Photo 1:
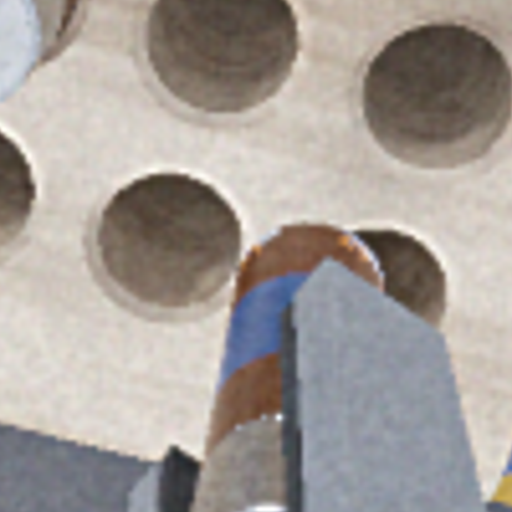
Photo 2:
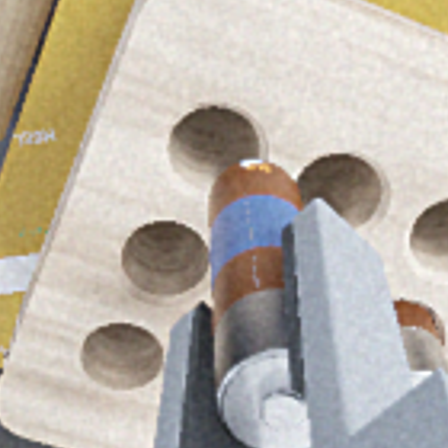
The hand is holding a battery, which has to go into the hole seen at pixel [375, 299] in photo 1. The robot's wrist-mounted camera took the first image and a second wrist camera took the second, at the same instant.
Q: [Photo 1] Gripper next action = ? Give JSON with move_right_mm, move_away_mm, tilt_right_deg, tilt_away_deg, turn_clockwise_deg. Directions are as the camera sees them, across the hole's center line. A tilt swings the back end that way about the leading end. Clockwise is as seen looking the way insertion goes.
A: {"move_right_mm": 6.6, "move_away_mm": 4.3, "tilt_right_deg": 1, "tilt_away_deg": -1, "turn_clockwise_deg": 0}
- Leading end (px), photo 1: (309, 287)
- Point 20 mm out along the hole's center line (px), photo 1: (379, 390)
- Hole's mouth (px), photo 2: (213, 153)
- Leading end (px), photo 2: (253, 201)
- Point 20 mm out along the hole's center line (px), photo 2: (215, 213)
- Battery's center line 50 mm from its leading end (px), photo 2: (282, 406)
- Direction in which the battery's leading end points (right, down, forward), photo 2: [-0.06, -0.43, 0.90]
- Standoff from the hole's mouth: 7 mm
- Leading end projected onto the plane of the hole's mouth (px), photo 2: (251, 181)
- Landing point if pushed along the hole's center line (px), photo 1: (310, 260)
